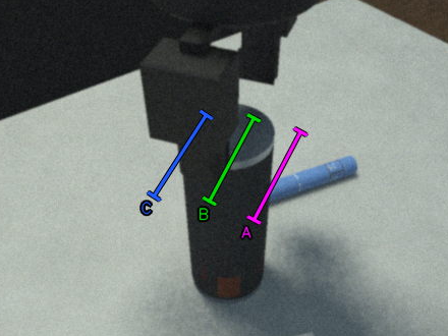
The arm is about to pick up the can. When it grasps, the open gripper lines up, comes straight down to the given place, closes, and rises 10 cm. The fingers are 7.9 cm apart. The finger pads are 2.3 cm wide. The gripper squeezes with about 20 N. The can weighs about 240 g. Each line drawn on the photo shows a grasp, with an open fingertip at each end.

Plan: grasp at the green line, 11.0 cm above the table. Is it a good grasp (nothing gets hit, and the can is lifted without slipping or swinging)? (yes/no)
yes
